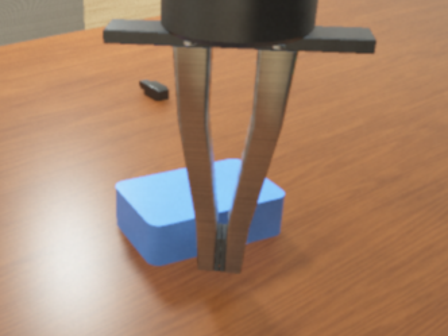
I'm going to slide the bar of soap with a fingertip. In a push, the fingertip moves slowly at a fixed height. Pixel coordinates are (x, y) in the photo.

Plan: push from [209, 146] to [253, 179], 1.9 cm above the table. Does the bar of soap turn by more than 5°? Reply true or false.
true
